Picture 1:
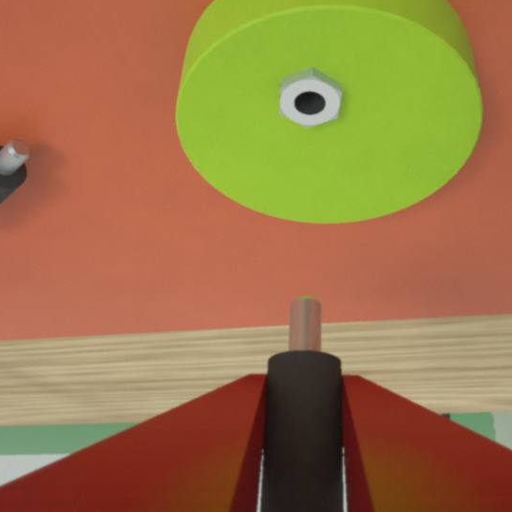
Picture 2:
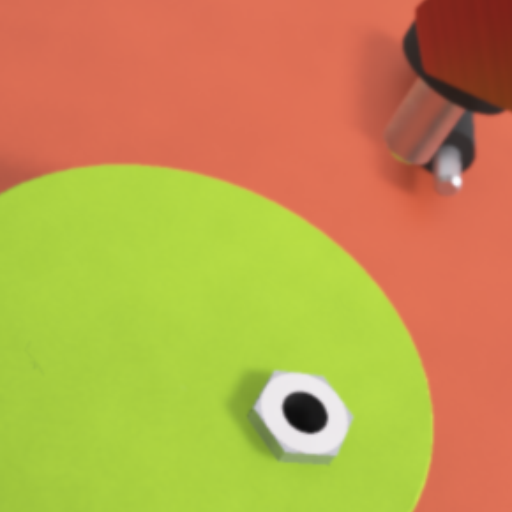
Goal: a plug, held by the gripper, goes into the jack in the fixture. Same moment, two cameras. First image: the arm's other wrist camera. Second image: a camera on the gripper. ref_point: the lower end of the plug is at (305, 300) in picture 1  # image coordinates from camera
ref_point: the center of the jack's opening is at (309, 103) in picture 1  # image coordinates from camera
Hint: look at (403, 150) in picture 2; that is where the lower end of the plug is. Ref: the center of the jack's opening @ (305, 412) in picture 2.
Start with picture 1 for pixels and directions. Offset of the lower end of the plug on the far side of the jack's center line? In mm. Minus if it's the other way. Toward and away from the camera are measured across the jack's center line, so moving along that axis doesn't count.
9.1
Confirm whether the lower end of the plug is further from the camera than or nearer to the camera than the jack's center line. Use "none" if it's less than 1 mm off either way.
Further
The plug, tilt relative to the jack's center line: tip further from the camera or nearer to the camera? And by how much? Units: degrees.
0 deg
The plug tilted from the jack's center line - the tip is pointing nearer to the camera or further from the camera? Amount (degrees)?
0 deg
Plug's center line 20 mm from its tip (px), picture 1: (303, 418)
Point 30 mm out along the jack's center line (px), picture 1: (307, 236)
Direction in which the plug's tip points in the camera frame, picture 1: [0.01, -0.88, 0.47]
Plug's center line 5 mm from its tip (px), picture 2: (427, 115)
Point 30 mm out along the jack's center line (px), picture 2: (423, 260)
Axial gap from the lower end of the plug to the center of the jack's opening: 37.5 mm
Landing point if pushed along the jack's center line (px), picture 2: (260, 357)
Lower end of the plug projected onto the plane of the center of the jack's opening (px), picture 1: (308, 136)
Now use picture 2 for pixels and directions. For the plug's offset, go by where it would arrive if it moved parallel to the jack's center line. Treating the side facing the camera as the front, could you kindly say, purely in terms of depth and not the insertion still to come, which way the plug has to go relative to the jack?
Toward the front
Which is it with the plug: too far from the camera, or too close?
Too far from the camera, 3.2 mm.
